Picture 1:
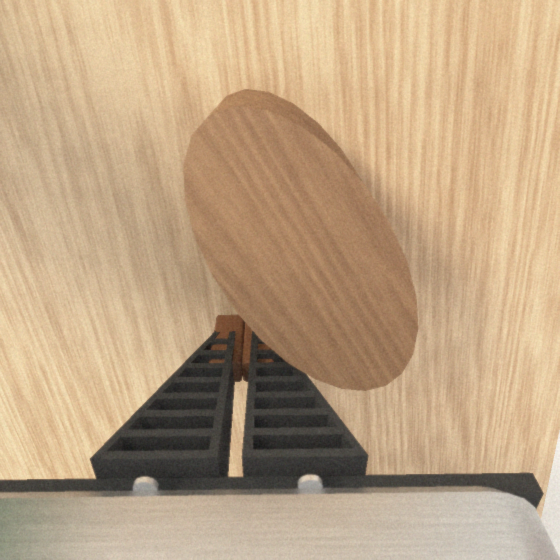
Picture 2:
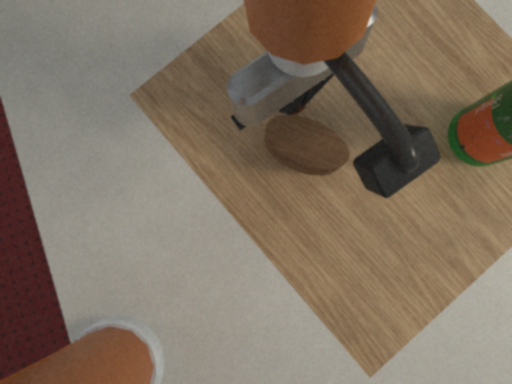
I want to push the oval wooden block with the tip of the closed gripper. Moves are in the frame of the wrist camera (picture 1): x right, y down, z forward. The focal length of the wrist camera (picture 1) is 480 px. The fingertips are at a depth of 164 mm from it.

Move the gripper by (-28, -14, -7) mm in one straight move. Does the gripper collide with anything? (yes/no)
no
